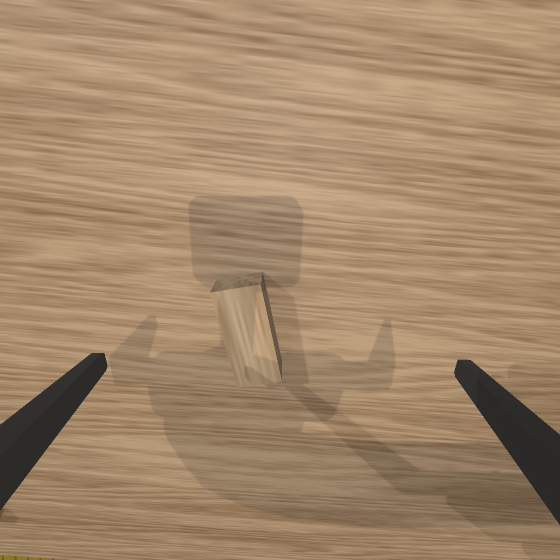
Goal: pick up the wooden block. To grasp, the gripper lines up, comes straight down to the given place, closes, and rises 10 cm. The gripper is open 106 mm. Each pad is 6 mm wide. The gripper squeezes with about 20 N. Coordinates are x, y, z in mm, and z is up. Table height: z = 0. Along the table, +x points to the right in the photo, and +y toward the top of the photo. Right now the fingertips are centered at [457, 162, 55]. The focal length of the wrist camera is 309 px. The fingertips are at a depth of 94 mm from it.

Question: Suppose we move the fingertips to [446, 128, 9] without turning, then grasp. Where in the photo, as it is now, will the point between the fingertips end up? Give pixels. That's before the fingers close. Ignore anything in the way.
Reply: [258, 360]

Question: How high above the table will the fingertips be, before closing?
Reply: 9 mm

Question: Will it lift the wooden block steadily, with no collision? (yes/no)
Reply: yes

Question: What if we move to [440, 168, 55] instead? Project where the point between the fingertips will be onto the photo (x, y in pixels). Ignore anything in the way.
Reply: [223, 346]
